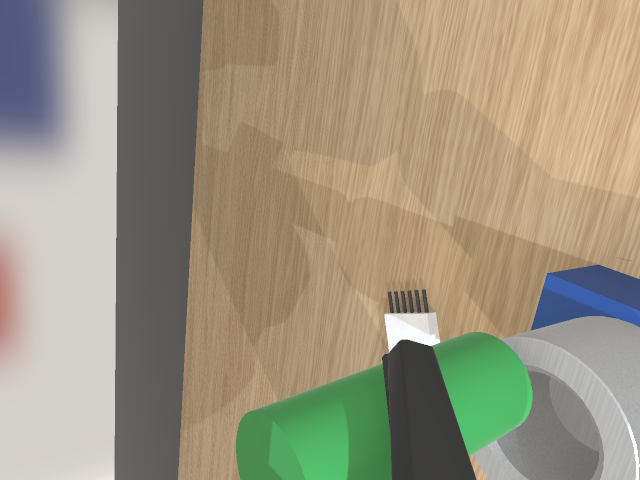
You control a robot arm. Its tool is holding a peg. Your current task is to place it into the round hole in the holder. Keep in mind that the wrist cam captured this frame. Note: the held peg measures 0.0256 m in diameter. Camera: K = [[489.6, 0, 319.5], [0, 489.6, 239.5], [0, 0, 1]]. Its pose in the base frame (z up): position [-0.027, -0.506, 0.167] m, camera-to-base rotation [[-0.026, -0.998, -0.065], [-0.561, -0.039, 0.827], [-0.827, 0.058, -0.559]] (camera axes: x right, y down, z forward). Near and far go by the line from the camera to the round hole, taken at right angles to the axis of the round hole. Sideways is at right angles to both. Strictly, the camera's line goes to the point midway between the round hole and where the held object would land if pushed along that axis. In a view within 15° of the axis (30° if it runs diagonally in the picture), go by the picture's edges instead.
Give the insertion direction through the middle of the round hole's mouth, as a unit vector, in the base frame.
[0.00, 0.00, -1.00]

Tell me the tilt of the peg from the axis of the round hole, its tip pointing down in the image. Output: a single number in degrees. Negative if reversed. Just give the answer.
-4

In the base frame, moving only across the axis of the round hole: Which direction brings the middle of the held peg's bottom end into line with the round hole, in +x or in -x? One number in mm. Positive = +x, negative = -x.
-11.3

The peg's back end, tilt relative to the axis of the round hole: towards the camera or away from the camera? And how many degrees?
1° towards

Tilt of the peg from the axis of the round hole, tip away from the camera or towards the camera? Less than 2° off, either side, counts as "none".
none

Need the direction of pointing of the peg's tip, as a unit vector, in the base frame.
[0.05, 0.06, -1.00]

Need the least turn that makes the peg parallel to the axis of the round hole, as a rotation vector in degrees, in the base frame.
[-3, 3, 0]

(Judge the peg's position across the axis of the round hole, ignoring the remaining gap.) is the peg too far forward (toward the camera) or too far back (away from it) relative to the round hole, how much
too far back, 2.1 mm

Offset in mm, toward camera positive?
-2.1 mm
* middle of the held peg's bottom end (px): (485, 380)
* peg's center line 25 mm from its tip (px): (421, 411)
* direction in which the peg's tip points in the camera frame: [0.79, -0.11, 0.60]
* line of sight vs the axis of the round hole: 39°
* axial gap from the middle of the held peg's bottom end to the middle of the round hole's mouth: 5.6 mm
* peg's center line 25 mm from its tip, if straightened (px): (416, 404)
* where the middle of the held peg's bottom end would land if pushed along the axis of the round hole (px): (498, 376)
